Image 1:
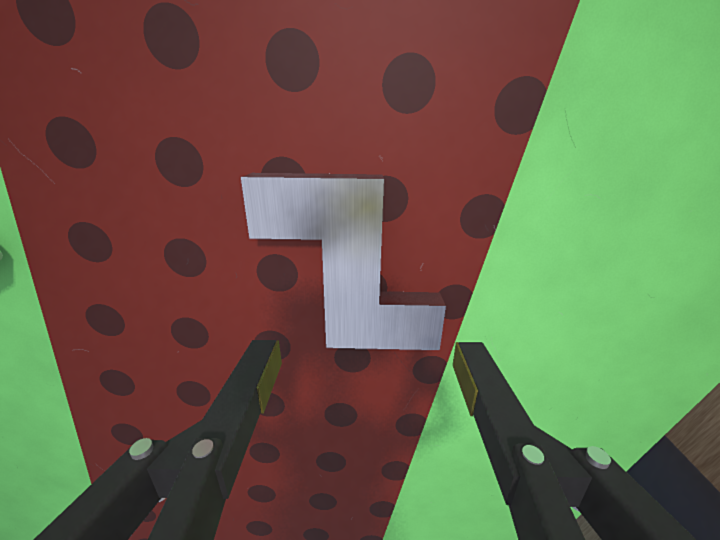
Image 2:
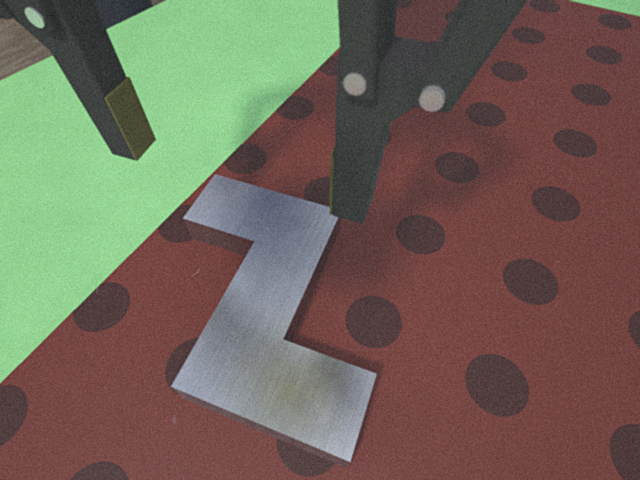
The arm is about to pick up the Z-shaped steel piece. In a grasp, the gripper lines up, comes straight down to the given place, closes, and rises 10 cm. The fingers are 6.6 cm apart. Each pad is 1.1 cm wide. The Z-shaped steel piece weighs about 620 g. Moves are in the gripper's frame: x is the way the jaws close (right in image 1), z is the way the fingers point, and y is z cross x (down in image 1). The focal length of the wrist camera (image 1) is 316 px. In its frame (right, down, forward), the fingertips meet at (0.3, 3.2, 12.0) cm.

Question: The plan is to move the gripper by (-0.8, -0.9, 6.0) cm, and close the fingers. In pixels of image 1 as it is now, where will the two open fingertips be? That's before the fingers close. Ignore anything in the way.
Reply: (291, 266) and (412, 267)

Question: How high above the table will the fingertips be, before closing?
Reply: 0.9 cm

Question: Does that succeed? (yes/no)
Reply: yes
